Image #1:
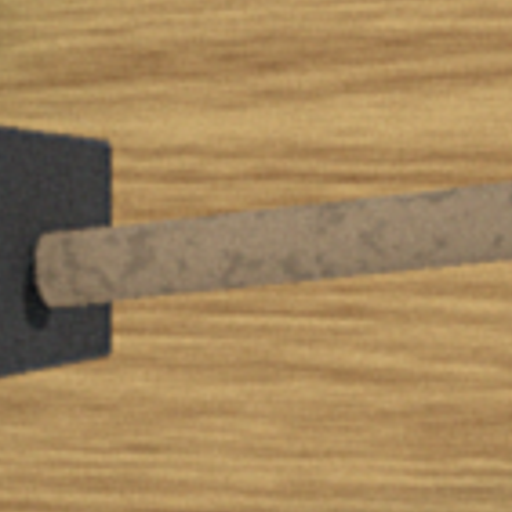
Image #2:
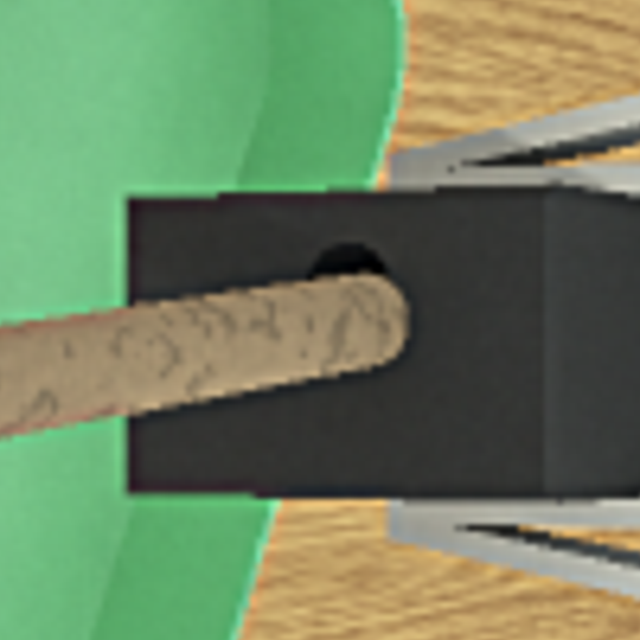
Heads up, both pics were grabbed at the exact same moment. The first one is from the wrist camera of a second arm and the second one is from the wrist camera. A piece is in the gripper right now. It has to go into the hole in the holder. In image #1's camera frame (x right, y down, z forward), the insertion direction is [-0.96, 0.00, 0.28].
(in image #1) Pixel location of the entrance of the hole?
[38, 294]
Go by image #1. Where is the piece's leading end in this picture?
[50, 270]
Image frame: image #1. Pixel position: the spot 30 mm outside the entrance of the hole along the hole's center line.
[381, 297]
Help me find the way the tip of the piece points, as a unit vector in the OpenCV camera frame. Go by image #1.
[-0.96, 0.10, 0.25]
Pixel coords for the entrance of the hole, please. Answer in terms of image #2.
[348, 289]
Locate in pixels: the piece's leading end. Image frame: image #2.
[367, 319]
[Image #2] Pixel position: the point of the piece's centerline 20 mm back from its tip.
[203, 347]
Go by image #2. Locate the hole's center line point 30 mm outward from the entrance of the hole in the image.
[104, 273]
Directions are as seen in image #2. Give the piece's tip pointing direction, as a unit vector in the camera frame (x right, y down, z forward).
[0.45, -0.10, 0.88]
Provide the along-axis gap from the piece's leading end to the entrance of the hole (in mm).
2.3
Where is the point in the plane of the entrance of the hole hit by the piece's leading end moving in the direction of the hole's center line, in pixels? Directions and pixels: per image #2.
[383, 320]
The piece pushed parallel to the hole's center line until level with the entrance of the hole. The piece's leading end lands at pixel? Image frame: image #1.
[25, 270]
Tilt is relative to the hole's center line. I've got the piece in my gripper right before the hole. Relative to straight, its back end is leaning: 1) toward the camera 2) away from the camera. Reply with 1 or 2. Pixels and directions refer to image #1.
2
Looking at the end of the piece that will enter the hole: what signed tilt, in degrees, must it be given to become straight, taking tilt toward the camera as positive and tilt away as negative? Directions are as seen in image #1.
-2°
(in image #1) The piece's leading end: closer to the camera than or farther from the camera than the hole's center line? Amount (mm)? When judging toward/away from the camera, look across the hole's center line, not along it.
2.8 mm closer
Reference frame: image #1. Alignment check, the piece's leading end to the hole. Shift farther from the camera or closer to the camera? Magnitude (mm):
2.8 mm farther
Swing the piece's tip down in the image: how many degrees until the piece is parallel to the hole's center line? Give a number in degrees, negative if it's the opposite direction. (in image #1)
-6
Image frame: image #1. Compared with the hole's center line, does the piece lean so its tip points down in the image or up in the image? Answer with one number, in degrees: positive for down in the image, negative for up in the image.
+6
